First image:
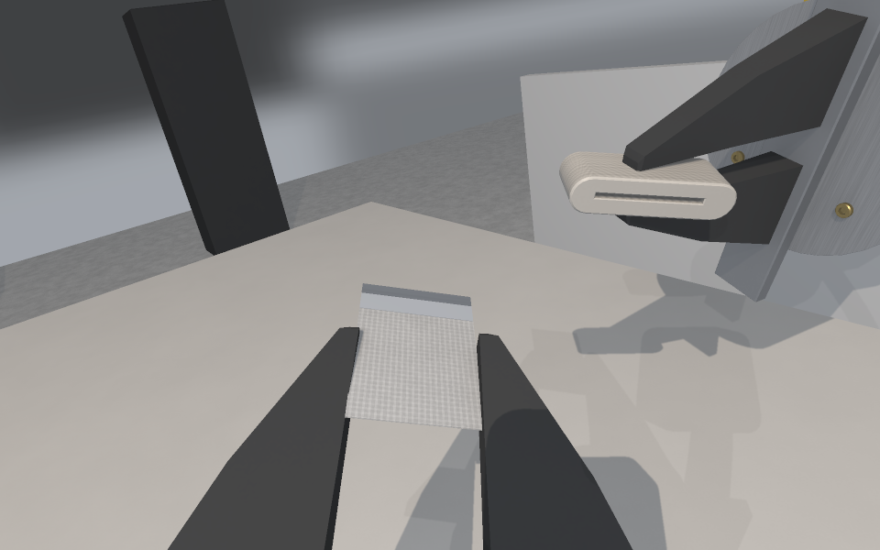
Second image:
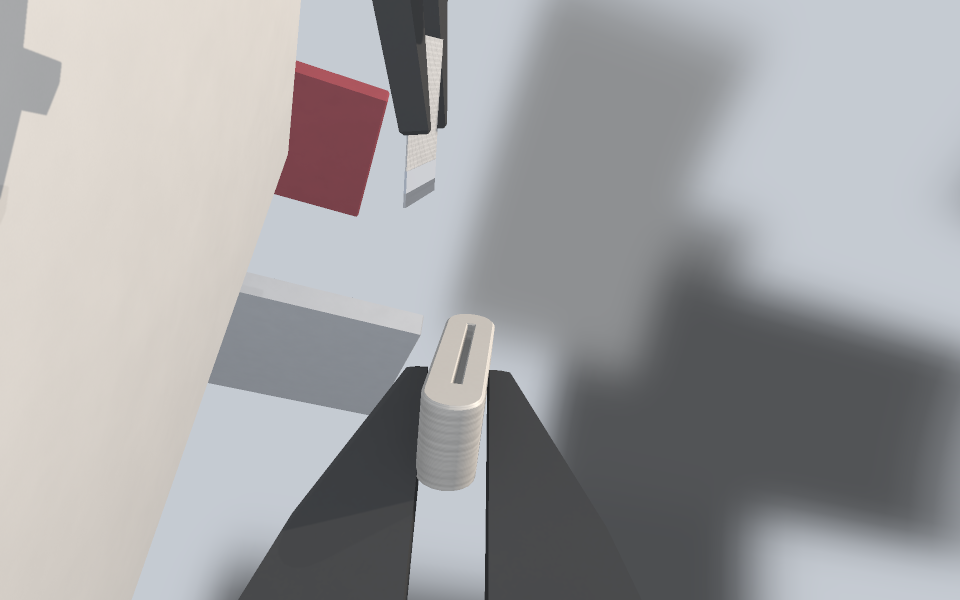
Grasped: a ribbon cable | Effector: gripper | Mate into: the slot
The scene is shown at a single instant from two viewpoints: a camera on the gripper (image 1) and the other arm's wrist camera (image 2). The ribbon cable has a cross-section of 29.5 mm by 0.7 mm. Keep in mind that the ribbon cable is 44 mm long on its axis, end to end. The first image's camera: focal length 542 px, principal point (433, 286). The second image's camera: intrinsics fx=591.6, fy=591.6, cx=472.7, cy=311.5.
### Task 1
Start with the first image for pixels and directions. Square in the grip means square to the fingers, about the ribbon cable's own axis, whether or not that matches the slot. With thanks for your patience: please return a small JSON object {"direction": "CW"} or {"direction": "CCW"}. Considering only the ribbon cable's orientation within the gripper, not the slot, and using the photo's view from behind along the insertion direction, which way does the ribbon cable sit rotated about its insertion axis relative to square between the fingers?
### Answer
{"direction": "CW"}

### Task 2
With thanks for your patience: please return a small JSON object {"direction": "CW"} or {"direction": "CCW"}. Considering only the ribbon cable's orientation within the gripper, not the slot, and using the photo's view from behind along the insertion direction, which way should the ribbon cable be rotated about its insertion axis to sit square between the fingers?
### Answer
{"direction": "CCW"}

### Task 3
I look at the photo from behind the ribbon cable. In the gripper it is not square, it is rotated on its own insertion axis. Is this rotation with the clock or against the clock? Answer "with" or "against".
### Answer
with

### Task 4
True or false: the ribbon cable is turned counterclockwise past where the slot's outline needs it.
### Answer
False

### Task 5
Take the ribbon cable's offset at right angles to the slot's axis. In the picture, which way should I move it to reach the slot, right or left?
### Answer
right

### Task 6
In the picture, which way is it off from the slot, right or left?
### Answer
left

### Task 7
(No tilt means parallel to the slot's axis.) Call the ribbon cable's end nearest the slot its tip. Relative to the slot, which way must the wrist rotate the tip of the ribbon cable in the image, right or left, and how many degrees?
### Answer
Right, 2 degrees
